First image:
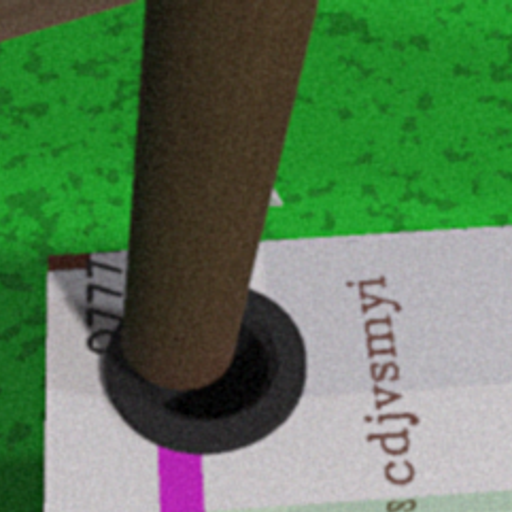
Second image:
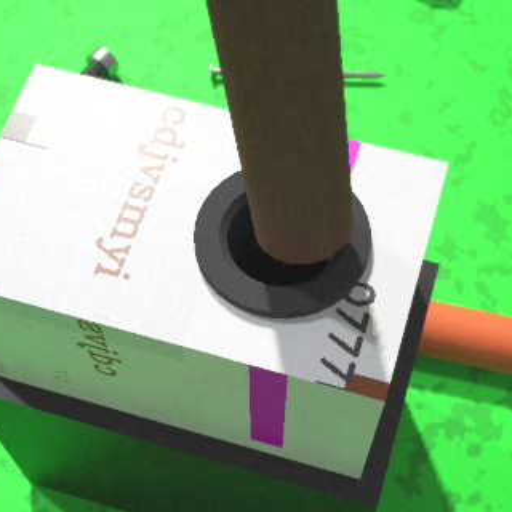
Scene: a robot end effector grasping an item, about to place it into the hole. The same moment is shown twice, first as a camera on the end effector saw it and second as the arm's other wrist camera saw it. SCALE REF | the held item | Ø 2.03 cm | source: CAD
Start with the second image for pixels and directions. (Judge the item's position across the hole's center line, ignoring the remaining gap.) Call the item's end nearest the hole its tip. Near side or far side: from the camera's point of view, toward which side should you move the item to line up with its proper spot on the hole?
Far side
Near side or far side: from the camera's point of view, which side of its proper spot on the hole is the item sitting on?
Near side
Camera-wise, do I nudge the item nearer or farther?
farther
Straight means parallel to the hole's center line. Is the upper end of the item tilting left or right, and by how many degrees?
Left, 8 degrees
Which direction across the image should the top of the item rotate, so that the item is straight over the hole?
Right
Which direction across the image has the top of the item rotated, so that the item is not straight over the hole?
Left
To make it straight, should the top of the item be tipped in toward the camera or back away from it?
It should be tipped 7 degrees in toward the camera.
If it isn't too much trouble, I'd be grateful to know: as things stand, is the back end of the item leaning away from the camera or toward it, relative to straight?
Away
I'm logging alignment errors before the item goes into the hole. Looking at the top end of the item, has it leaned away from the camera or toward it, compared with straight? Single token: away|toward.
away
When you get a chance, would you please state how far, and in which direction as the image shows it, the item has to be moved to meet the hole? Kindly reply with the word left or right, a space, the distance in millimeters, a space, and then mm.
left 4.3 mm
